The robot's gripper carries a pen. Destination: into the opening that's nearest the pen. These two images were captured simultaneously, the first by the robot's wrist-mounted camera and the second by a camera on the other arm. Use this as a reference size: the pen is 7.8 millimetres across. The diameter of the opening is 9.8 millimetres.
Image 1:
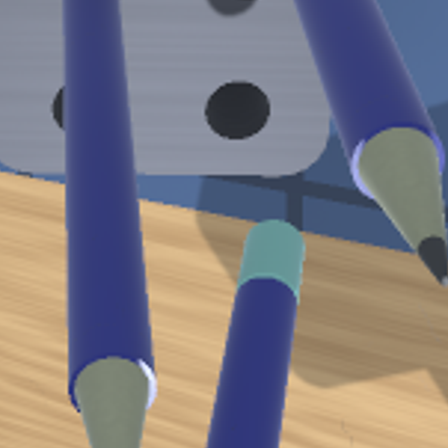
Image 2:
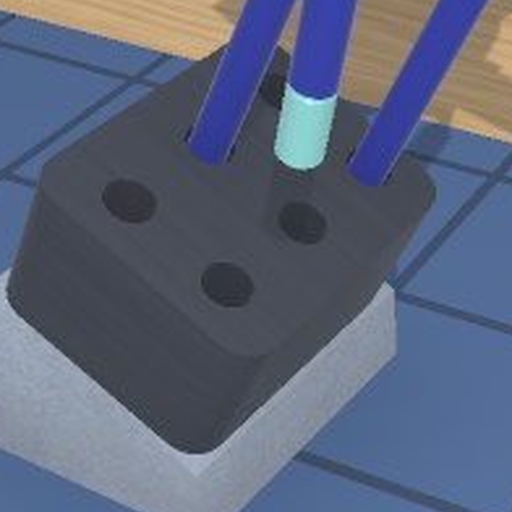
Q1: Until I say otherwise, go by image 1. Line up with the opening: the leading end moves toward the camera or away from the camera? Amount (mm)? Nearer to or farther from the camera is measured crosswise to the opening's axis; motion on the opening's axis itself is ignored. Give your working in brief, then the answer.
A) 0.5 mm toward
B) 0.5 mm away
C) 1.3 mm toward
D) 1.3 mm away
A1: Image 1: leading end at (275, 241), opening at (237, 110)
Image 2: leading end at (298, 156), opening at (227, 284)
Let g be the gap along the axis, d the offset away from image 1's camera, and s the offset to the right in image 1
s ≈ 1.1 mm
In image 1 it looks 17.7 mm out along the axis: 0.45 g + 0.89 d = 17.7
In image 2 it looks 22.9 mm out along the axis: 0.65 g - 0.76 d - 0.04 s = 22.9
Solving: g = 36.8 mm, d = 1.3 mm
Answer: C
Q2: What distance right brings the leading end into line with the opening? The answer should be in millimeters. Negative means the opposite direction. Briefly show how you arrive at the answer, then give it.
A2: Leading end at (275, 241), opening at (237, 110)
Gap along the axis ≈ 36.8 mm
Pushed straight in, it lands at (246, 115)
Its miss has a component of 7.1 px right
Scale that way ≈ 6.69 px/mm
Offset = 7.1 / 6.69 = 1.1 mm
Answer: -1.1
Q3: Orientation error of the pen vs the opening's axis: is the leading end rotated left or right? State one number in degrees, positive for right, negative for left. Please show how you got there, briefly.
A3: Leading end at (275, 241)
30 mm back along its center line: (253, 377)
If it were straight, that would be at (307, 377)
The difference has a component of 52.3 px left
At about 8.78 px/mm, that's 52.3 / 8.78 = 6.0 mm
Its rear end leans asin(6.0 / 30) = 12° that way, so its leading end points right
Answer: 12
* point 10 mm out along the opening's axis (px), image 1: (244, 141)
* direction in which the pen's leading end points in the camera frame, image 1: [0.16, -0.45, 0.88]
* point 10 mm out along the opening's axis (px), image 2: (244, 250)
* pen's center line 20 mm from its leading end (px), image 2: (319, 53)
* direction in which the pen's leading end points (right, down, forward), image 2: [-0.25, 0.63, 0.73]
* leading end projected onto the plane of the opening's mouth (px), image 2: (230, 291)
